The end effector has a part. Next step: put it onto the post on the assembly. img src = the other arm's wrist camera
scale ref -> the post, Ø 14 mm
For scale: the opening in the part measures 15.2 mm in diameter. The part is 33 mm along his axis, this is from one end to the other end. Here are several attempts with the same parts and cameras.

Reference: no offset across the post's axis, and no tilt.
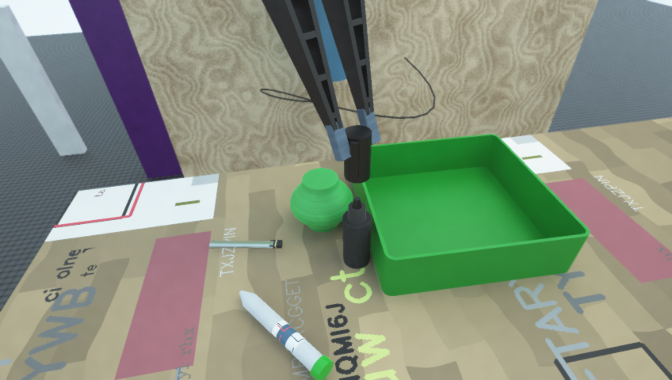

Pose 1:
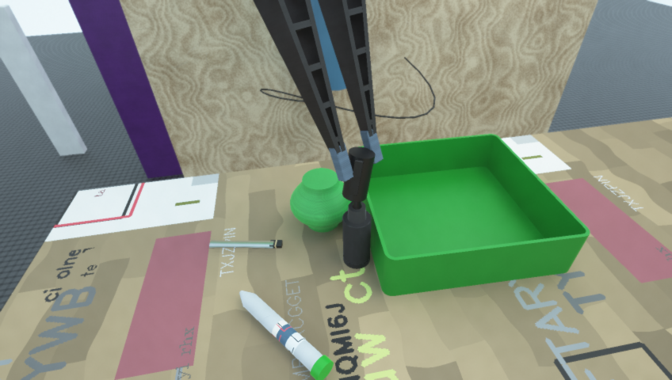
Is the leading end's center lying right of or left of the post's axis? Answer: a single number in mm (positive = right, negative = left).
-2
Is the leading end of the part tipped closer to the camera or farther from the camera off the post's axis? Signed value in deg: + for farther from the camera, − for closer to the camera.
-7
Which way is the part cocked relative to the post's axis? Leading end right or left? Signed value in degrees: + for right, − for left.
-8
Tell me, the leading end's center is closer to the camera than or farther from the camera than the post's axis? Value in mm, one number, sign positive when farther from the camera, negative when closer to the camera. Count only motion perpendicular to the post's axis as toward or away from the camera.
0
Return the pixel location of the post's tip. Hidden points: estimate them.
[357, 198]
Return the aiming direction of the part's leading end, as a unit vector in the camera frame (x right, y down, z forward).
[-0.12, 0.85, 0.52]
